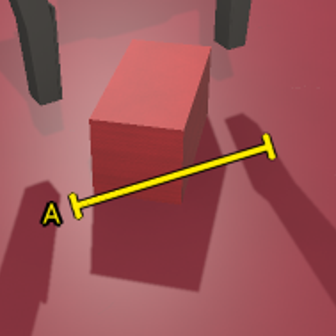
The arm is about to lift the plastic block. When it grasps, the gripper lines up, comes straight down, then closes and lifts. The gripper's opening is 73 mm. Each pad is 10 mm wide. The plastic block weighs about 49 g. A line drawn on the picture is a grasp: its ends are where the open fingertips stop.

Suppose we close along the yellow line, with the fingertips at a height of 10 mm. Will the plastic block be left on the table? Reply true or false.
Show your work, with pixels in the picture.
Open fingertips: (75, 206) and (269, 146)
Way in: clear.
The fingers overlap it by 20 mm from their tips.
They meet a corner or a slope.
That's too steep for friction to hold.
Answer: true
